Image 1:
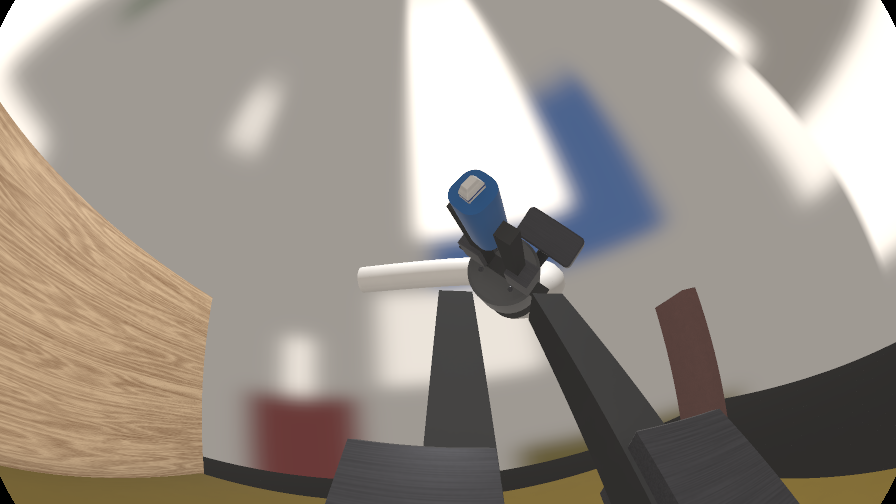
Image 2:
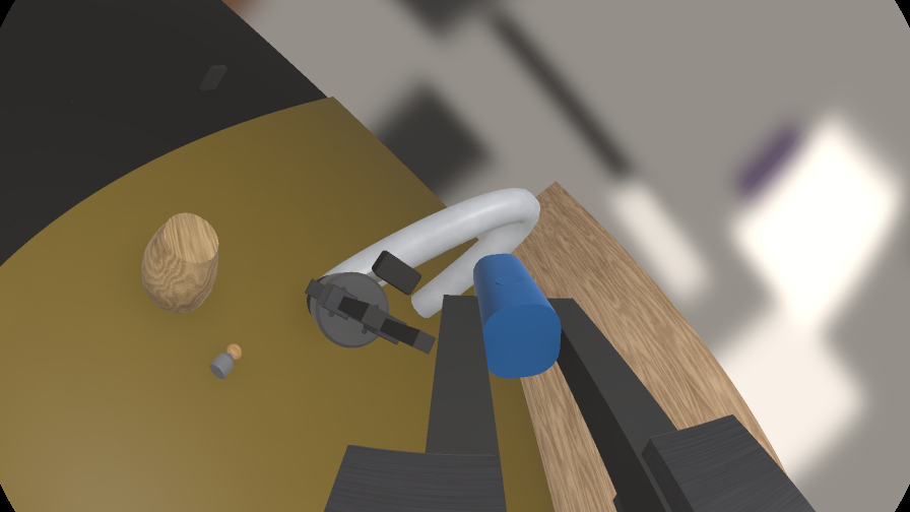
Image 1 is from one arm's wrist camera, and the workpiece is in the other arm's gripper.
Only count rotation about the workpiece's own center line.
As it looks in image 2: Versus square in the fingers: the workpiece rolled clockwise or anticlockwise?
anticlockwise
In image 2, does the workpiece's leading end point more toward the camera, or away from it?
away
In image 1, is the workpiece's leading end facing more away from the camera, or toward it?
toward
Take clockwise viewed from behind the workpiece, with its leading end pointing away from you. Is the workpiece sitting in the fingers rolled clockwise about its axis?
no
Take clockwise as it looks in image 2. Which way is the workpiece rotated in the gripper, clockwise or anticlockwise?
anticlockwise
